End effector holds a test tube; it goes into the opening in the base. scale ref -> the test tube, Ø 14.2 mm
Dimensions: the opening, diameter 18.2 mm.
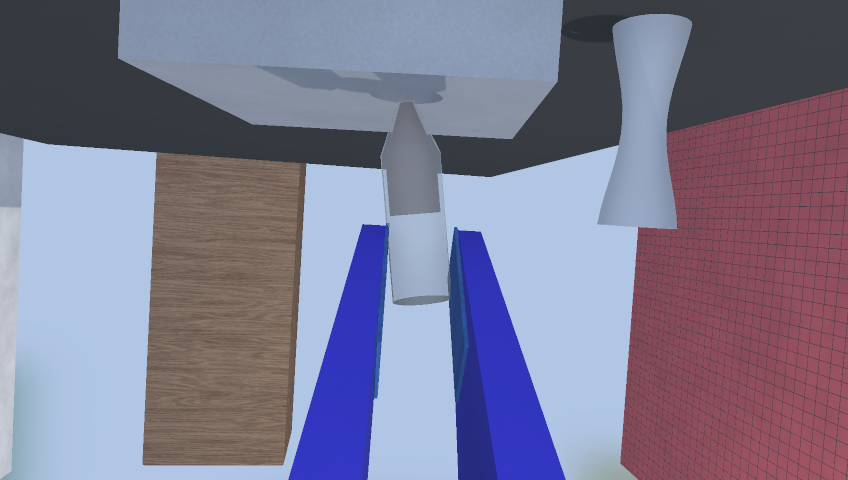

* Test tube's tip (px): (405, 99)
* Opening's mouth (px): (406, 96)
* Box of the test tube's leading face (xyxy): [398, 98, 413, 101]
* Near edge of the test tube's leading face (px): (406, 98)
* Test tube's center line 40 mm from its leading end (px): (419, 268)
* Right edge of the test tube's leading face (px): (413, 99)
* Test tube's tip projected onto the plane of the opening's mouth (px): (406, 90)
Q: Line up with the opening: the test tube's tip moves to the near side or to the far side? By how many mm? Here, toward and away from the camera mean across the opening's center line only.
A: Far side, 6.7 mm
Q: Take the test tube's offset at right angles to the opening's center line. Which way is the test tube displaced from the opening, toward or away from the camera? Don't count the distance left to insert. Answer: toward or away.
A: toward
